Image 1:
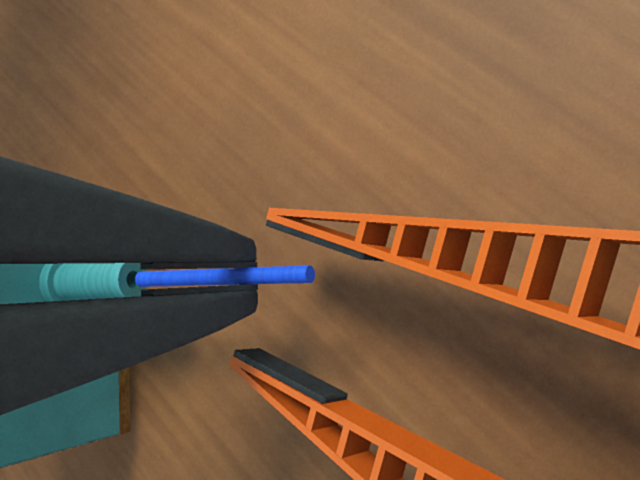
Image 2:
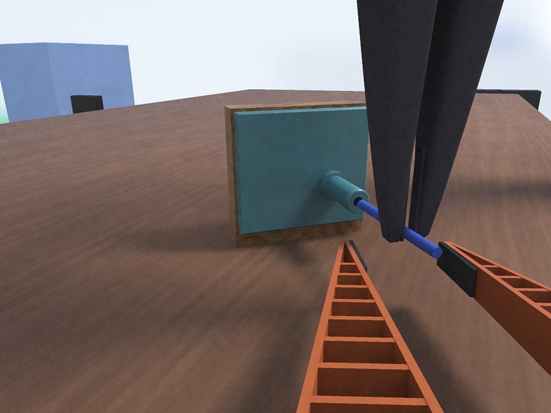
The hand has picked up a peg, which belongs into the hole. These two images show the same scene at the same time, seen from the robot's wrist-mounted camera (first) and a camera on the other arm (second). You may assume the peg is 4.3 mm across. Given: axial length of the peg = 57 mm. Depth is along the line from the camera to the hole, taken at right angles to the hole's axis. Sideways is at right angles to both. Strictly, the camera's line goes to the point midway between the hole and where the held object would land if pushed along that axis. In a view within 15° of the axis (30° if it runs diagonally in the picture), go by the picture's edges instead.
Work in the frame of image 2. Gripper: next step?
It's lined up and straight, so push it straight in.
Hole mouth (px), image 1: [133, 279]
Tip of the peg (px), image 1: [140, 279]
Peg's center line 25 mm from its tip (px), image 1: [208, 277]
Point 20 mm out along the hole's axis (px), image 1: [185, 277]
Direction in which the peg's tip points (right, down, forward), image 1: [-0.86, 0.05, 0.52]
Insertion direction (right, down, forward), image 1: [-0.86, 0.05, 0.52]
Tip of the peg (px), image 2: [361, 204]
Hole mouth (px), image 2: [358, 202]
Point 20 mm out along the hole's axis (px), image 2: [379, 215]
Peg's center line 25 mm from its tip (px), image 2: [389, 222]
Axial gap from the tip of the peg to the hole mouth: 2.9 mm
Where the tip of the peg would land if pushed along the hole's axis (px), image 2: [358, 202]
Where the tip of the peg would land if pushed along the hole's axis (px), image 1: [133, 279]
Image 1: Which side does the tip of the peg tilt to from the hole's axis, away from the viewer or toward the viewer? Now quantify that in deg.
0°
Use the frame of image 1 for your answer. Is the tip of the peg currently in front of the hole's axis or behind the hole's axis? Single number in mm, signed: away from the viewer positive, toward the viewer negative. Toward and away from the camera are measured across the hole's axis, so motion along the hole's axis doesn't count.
0.1
